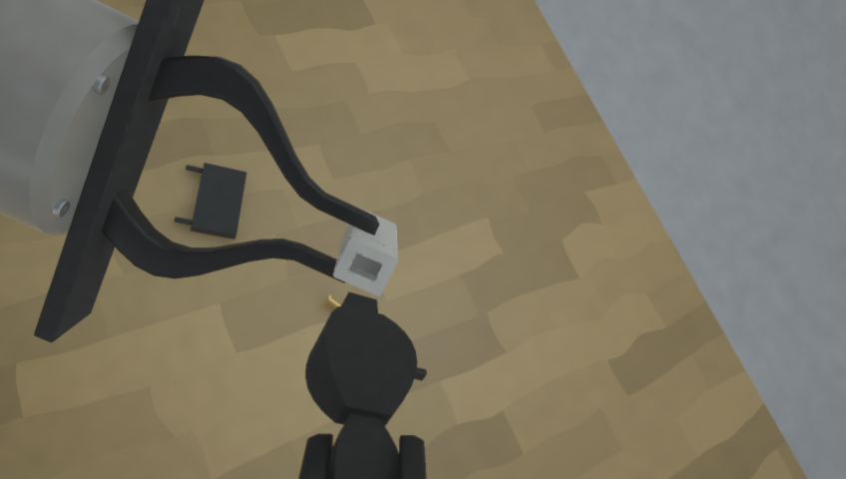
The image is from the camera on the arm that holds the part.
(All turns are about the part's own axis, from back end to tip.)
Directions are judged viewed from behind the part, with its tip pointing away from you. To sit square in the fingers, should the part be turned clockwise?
no
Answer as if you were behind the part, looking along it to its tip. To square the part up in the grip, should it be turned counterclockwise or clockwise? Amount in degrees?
counterclockwise, 23°
